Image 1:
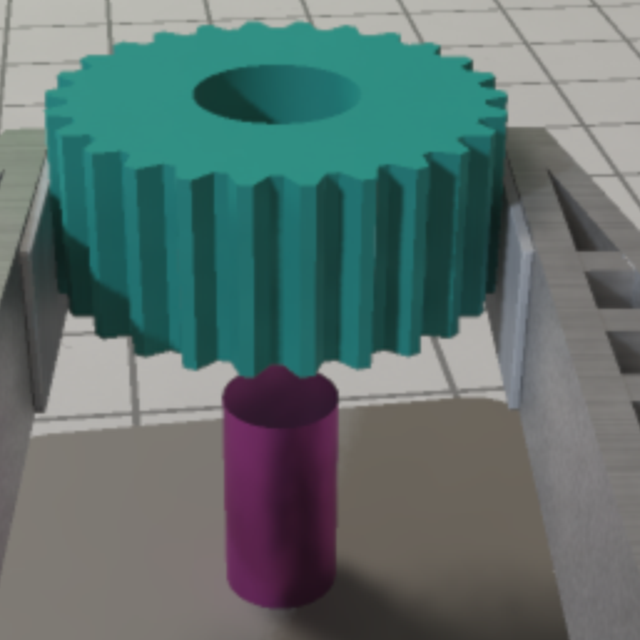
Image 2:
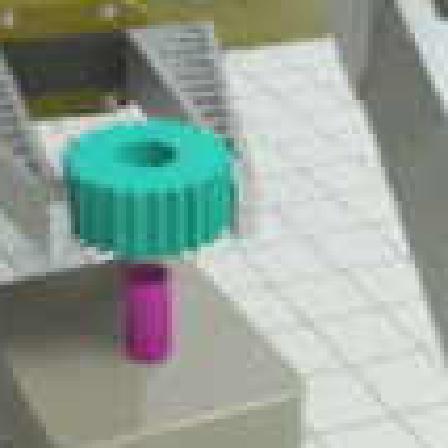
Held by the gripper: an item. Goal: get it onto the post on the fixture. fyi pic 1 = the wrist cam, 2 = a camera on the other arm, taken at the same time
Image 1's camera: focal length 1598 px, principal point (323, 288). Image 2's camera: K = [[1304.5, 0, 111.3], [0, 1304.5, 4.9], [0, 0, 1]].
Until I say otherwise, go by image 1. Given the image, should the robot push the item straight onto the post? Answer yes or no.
Yes. It's lined up and straight, so slide it straight on.

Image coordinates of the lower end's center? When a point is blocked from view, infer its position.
(277, 266)

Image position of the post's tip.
(280, 395)

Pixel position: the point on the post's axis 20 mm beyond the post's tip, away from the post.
(280, 219)

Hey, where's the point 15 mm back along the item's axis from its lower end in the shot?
(277, 120)

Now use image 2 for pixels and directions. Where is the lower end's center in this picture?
(147, 217)

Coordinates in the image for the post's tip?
(147, 273)

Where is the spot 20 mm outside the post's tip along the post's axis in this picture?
(146, 202)

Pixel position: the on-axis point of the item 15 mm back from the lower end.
(146, 164)

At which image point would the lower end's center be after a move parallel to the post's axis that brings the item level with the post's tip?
(147, 271)

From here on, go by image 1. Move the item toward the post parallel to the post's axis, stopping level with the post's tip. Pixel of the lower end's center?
(277, 399)

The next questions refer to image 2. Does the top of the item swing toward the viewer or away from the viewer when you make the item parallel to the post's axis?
away

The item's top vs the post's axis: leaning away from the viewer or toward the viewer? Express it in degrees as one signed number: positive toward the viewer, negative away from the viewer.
1.8

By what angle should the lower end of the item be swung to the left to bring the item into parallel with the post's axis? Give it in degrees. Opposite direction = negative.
-0.4
